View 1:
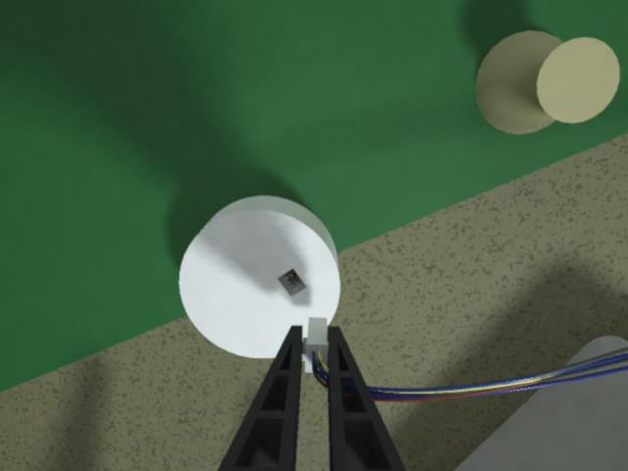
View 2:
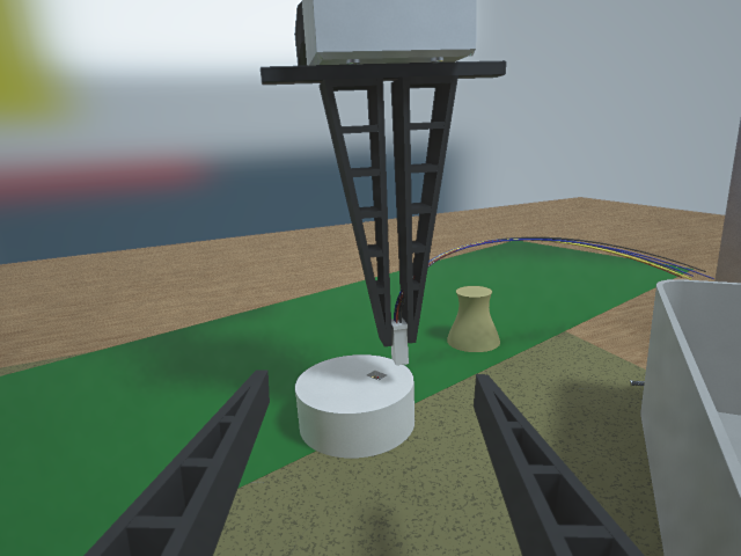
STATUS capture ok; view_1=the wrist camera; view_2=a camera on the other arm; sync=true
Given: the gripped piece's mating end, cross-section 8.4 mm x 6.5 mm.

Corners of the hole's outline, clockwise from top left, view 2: x=365, y=375, x=374, y=370, x=387, y=375, x=378, y=380
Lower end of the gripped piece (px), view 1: x=317, y=327
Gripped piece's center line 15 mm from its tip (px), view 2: x=398, y=333
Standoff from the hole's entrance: 12.2 mm
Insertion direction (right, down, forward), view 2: [0.05, 0.96, 0.28]
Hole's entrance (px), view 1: x=292, y=282
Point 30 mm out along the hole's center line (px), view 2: x=373, y=322

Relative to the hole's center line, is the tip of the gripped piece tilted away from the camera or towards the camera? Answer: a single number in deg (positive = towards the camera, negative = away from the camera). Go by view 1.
-1
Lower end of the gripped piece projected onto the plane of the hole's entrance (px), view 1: x=317, y=312
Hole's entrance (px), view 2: x=376, y=375
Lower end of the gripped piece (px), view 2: x=400, y=361
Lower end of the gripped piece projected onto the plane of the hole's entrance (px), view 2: x=401, y=383
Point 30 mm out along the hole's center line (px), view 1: x=286, y=320

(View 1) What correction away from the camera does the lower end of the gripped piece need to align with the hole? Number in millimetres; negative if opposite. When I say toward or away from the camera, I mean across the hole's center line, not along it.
-11.5

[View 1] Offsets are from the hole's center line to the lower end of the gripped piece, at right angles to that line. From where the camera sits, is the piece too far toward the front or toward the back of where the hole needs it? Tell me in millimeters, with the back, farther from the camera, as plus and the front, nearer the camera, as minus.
+11.5 mm

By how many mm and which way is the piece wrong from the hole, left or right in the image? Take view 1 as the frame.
10.5 mm right

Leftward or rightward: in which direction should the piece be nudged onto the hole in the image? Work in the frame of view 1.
Leftward

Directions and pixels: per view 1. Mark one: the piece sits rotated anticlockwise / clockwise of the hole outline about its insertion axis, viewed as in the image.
clockwise

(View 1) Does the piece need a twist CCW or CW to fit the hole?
It needs a 36° twist CCW.
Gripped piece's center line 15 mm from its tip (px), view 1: x=316, y=349
